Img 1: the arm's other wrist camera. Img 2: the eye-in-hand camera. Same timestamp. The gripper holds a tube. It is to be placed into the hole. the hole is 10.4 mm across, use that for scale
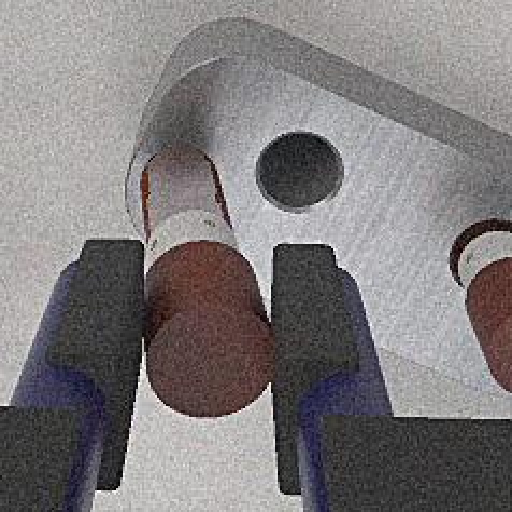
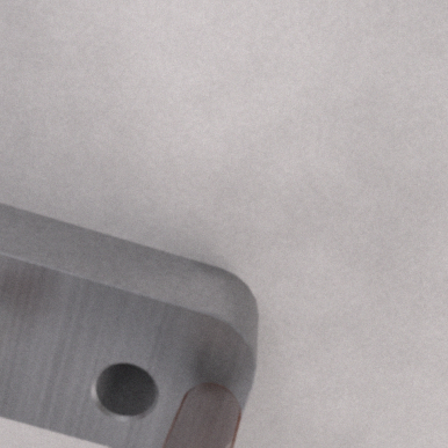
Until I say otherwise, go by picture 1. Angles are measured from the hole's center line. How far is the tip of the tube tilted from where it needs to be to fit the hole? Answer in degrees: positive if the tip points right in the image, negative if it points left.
-7°

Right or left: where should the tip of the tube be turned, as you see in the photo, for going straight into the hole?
right

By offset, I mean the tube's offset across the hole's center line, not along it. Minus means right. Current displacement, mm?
15.3 mm

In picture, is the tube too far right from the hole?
No

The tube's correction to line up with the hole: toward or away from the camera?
Away
